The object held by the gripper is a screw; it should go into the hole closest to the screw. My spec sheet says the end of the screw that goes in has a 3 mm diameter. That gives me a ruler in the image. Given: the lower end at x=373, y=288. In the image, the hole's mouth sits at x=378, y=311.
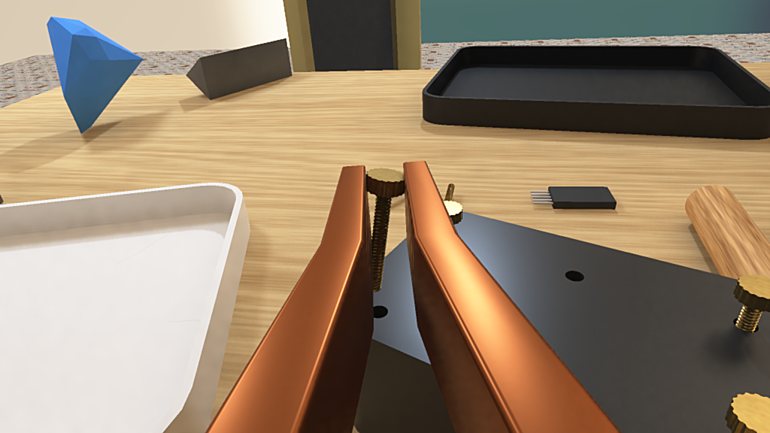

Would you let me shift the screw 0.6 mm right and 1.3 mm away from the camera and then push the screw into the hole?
No. Tilt the screw's top 10 deg left and 5 deg toward the camera, pivoting on its lower end. Then make that move, and push it straight in.
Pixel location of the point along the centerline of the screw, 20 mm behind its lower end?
x=384, y=194
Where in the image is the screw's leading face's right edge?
x=380, y=288
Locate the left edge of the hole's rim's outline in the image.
x=369, y=312
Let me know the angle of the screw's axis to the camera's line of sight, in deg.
58 deg
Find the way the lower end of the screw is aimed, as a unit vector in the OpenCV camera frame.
[-0.11, 0.91, 0.40]
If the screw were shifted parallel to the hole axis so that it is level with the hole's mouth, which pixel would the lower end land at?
x=376, y=316
